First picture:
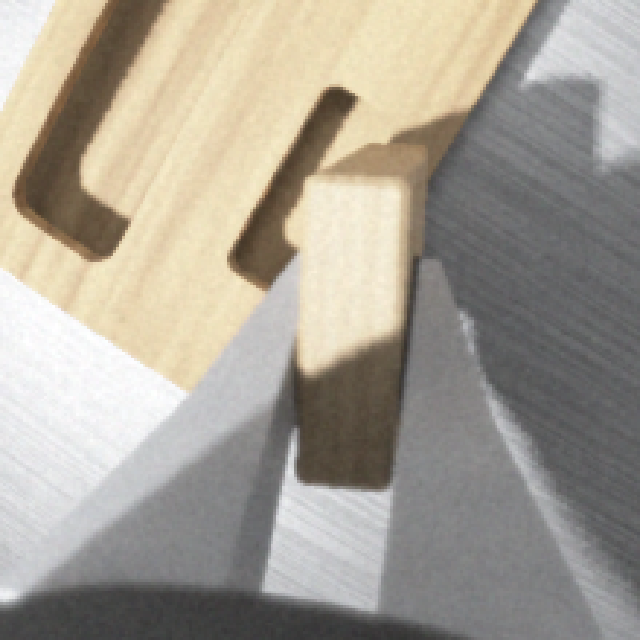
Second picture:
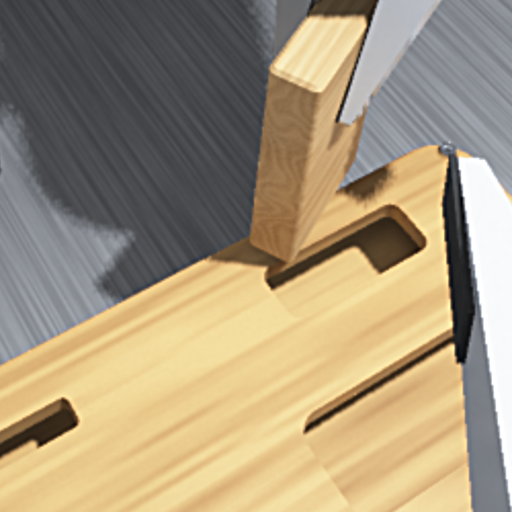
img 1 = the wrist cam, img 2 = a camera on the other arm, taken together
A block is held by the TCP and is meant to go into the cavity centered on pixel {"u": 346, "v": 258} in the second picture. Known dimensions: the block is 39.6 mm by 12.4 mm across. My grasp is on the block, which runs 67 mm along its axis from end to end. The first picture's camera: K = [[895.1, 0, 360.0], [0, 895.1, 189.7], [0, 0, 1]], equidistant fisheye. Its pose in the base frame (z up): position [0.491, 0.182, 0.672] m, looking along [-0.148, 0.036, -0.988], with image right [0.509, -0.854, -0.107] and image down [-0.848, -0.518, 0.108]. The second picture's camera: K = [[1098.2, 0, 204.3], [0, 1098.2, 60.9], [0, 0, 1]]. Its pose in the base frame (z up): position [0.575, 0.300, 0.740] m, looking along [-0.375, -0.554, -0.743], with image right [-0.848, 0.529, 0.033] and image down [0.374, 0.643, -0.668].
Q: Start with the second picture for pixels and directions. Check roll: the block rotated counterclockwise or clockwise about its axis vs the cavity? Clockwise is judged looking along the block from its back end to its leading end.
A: counterclockwise

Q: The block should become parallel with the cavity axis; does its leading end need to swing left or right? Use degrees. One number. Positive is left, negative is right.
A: 0

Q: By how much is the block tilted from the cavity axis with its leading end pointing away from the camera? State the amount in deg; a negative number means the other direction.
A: 0

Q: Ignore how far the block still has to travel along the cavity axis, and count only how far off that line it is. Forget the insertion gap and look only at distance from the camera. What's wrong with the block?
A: Too far from the camera.

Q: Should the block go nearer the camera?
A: Yes
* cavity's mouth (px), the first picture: (308,194)
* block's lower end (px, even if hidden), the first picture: (390,246)
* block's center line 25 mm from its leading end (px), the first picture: (379,272)
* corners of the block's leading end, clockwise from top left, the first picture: (368,147), (423,150), (411,342), (358,338)
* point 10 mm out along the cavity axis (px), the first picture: (299,201)
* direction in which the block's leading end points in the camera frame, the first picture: [0.11, -0.11, 0.99]
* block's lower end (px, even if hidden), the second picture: (303,199)
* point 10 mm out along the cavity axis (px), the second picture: (352,237)
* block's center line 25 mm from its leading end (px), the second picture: (314,141)
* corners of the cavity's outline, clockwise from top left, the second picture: (258,272), (393,200), (432,244), (295,322)
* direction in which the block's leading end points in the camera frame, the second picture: [-0.03, 0.67, 0.74]
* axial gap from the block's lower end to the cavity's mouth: 2.7 mm
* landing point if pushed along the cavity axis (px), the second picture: (302,205)
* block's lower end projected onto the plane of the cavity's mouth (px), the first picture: (391,244)

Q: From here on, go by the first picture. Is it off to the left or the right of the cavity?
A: right
